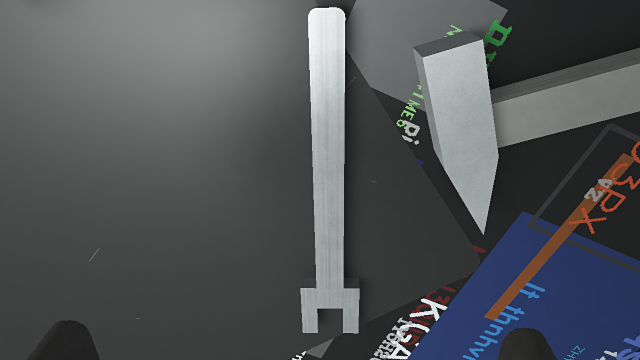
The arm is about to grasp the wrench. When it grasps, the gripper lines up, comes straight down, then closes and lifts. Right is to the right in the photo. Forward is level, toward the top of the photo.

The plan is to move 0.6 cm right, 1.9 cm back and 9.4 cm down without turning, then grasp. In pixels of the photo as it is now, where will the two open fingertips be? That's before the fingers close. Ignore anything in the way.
(214, 216) and (434, 218)

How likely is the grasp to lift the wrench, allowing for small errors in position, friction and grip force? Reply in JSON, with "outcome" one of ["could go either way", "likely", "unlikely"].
{"outcome": "unlikely"}
